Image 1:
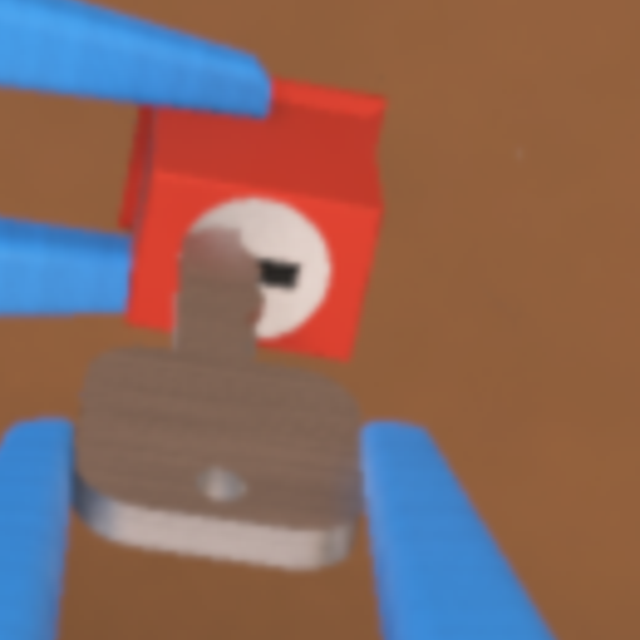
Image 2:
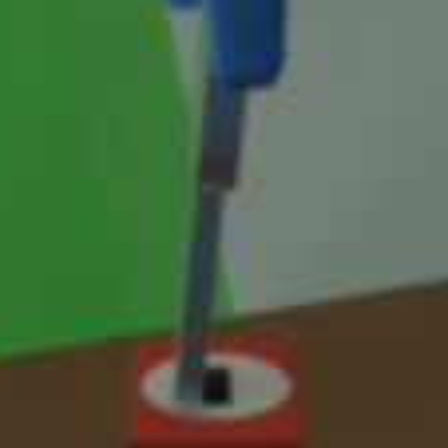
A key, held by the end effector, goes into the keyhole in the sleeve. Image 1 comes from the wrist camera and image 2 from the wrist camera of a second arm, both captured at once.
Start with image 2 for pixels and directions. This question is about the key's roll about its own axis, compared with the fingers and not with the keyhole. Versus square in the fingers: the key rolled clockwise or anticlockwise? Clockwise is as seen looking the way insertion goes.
Clockwise
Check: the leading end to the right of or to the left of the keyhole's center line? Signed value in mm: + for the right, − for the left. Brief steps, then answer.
Leading end at (186, 394), keyhole at (216, 385)
Gap along the axis ≈ 0.6 mm
Pushed straight in, it lands at (186, 399)
Its miss has a component of 29.9 px to the left
Scale that way ≈ 10.23 px/mm
Offset = 29.9 / 10.23 = 2.9 mm
=> -2.9
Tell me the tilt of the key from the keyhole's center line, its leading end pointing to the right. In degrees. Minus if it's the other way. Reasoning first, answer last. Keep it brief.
Leading end at (186, 394)
20 mm back along its center line: (206, 201)
If it were straight, that would be at (185, 200)
The difference has a component of 20.7 px to the right
At about 10.76 px/mm, that's 20.7 / 10.76 = 1.9 mm
Its back end leans asin(1.9 / 20) = 5° that way, so its leading end points to the left
=> -5
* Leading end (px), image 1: (225, 239)
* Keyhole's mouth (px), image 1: (252, 269)
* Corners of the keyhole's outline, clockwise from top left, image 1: (209, 248), (301, 263), (295, 291), (204, 275)
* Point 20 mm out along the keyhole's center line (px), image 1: (254, 365)
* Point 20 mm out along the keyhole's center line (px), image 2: (216, 194)
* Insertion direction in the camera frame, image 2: [0.00, 0.92, 0.40]
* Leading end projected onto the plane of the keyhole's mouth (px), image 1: (226, 236)
